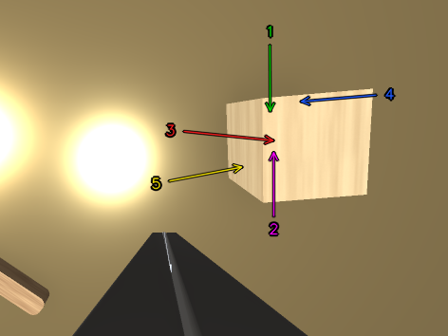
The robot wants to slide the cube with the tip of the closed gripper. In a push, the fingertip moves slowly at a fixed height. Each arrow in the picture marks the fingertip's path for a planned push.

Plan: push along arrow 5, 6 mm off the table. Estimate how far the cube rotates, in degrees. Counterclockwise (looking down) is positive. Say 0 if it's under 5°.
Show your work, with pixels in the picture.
The push goes from [169, 181] to [241, 167].
In the picture, it goes mostly right.
The center of mass is at [285, 142]. Projected to the push's height, it's at [268, 139].
The push's line passes below the center of mass.
Pushing right, below the center of mass, turns it counterclockwise.
Answer: 20
